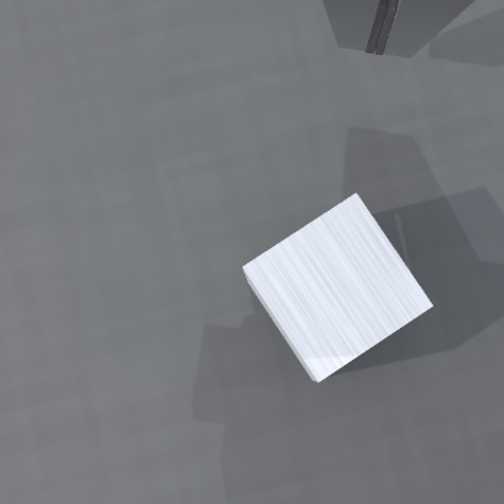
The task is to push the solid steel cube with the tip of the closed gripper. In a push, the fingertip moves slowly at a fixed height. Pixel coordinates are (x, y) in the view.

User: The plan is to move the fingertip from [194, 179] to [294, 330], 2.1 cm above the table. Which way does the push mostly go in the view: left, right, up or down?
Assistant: down

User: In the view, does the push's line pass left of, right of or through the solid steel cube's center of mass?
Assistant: Left of it

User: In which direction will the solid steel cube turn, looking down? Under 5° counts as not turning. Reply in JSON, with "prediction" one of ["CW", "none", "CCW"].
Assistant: {"prediction": "CCW"}
